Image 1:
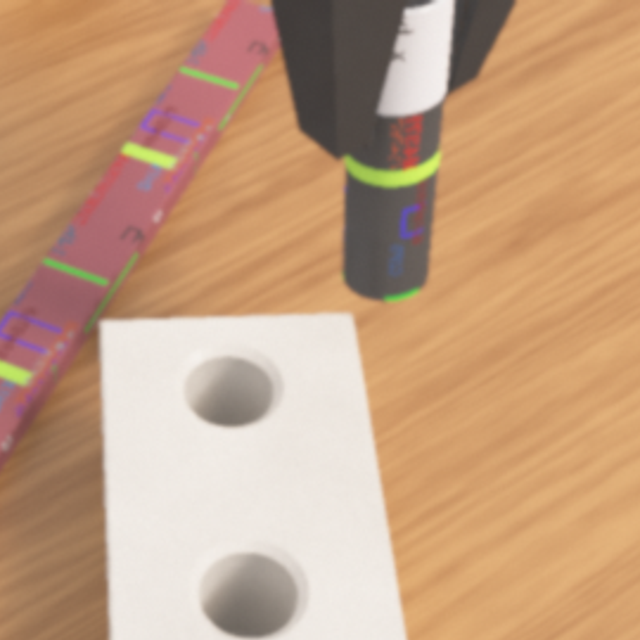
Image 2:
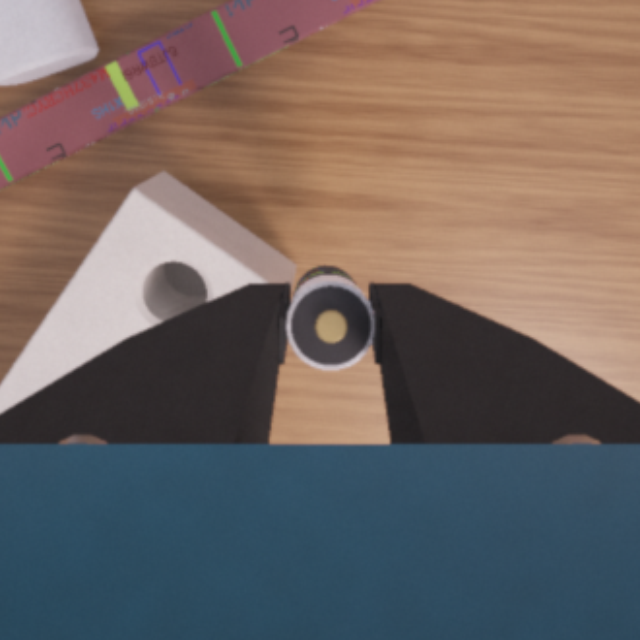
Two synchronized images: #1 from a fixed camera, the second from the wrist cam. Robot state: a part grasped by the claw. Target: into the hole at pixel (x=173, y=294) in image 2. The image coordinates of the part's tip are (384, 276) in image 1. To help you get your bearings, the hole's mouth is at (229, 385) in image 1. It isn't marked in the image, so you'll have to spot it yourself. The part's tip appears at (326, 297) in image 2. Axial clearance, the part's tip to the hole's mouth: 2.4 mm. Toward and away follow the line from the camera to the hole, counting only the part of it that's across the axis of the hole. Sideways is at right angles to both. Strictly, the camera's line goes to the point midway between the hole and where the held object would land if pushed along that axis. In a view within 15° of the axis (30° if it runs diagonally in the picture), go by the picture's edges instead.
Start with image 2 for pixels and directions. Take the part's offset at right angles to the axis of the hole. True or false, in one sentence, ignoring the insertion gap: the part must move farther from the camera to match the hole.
True, it must move farther from the camera.
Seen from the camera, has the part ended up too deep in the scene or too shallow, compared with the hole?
Too shallow
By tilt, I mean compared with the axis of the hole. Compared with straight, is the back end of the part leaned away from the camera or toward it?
Toward the camera
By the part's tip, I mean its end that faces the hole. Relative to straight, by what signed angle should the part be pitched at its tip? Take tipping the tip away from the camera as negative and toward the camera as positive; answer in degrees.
+10°
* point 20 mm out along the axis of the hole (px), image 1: (236, 299)
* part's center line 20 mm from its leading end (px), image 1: (390, 172)
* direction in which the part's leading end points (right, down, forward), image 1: [0.10, 0.64, 0.76]
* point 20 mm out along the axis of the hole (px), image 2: (154, 320)
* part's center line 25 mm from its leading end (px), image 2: (328, 309)
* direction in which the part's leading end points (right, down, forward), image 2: [-0.02, -0.06, 1.00]
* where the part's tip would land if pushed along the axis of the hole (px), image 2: (326, 294)
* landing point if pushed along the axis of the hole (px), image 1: (382, 286)
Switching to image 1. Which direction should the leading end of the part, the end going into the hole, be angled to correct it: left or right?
left
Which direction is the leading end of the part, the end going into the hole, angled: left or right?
right
